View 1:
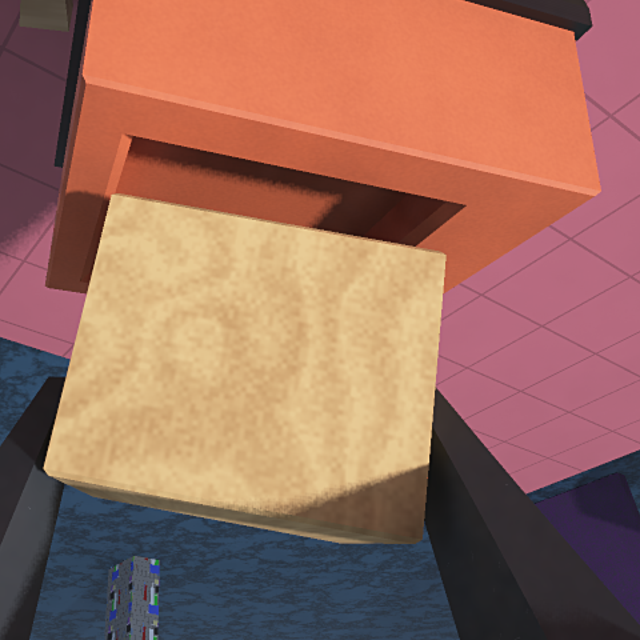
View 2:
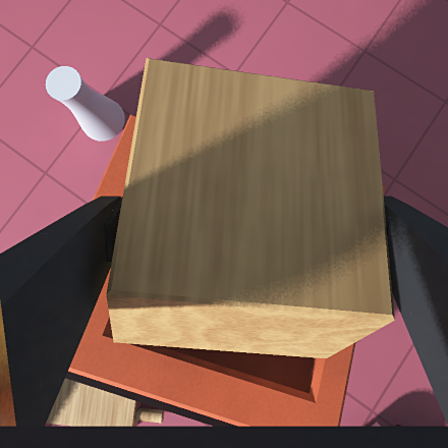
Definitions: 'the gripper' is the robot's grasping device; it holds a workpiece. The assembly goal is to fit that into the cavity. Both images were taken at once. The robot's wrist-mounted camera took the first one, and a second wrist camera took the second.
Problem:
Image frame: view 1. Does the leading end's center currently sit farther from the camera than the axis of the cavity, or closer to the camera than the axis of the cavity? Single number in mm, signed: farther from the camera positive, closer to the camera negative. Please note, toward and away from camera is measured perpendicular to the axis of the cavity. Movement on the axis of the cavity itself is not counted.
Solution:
+2.7

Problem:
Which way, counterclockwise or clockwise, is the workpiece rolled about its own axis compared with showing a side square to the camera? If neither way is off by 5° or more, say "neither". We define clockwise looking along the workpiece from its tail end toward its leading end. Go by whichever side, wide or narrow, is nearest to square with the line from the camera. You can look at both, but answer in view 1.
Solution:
neither

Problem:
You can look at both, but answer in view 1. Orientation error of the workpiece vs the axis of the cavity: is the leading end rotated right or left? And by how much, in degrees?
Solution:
Right, 7°

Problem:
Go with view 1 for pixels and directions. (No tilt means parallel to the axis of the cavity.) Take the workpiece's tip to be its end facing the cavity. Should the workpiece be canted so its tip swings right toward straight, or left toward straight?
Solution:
Left

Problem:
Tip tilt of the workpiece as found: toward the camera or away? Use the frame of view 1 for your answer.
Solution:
As found, the tip is tilted 3° toward the camera.

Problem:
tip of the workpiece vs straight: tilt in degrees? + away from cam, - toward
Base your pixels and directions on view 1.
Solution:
-3°

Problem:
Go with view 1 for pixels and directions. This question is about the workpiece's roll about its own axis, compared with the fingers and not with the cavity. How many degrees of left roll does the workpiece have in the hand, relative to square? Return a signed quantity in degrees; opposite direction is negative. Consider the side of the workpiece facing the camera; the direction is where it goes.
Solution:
-2

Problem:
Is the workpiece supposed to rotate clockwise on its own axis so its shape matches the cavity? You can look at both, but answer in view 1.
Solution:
Yes

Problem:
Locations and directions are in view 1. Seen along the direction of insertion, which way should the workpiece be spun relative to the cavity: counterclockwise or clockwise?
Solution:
It should be spun clockwise.
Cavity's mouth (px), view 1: [247, 248]
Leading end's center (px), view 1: [261, 278]
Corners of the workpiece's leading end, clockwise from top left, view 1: [117, 193], [440, 251], [363, 338], [138, 297]
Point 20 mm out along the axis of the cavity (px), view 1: [243, 340]
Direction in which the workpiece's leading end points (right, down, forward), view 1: [0.18, -0.93, 0.31]
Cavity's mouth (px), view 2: [239, 263]
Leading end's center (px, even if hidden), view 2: [228, 249]
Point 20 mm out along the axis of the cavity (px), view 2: [241, 243]
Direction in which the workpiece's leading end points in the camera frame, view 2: [-0.18, 0.48, 0.86]
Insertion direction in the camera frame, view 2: [-0.05, 0.44, 0.90]
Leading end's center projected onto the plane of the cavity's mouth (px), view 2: [228, 254]
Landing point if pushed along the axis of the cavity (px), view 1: [262, 254]

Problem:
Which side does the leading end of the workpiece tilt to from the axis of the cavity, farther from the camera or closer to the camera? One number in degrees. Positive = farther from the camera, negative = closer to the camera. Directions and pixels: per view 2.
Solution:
-4
